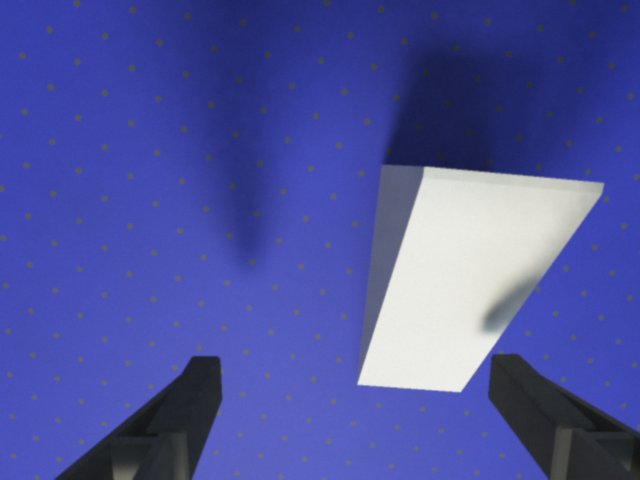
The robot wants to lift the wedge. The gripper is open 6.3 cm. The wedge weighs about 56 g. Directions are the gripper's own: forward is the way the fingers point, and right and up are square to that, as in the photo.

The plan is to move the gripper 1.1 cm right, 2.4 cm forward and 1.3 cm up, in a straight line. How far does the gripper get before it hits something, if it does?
About 1.3 cm
